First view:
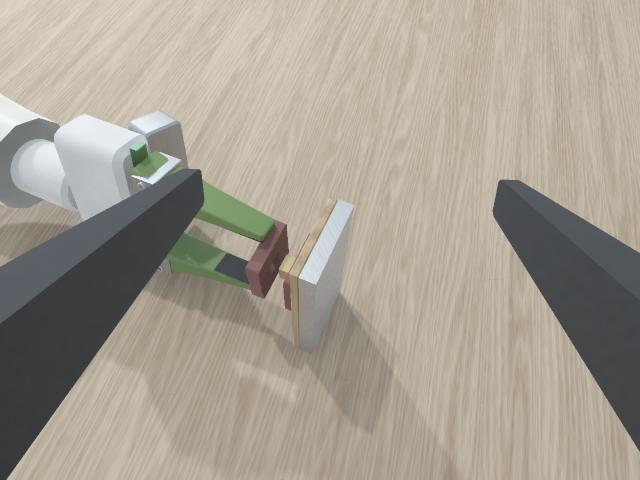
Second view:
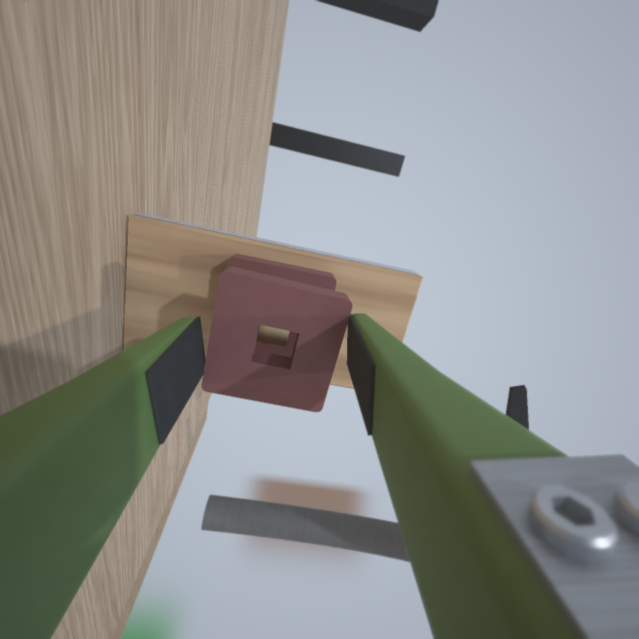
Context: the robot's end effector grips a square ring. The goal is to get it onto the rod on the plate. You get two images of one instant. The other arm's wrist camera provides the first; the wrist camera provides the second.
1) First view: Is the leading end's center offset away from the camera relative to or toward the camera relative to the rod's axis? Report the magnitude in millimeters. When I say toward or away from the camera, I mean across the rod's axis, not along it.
Toward, 2.2 mm
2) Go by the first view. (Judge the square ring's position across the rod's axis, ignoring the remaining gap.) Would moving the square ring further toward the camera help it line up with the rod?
No
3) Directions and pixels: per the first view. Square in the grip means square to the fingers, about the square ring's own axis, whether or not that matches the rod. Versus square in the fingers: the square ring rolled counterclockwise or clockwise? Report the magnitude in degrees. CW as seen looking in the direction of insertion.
Clockwise, 15°
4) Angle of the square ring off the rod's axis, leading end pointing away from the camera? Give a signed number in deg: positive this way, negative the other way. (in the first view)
0
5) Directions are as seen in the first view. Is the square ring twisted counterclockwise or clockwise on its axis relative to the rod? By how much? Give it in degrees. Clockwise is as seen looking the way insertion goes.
Clockwise, 2°
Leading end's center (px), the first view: (275, 262)
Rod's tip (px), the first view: (283, 266)
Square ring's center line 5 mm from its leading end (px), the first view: (268, 259)
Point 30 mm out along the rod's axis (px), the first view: (242, 250)
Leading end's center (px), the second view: (276, 336)
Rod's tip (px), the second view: (272, 328)
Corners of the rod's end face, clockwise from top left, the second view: (257, 308), (292, 315), (286, 346), (252, 340)
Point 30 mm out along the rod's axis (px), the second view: (263, 367)
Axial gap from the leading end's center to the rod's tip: 5.3 mm
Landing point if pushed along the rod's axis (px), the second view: (277, 331)
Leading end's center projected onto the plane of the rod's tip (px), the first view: (282, 265)
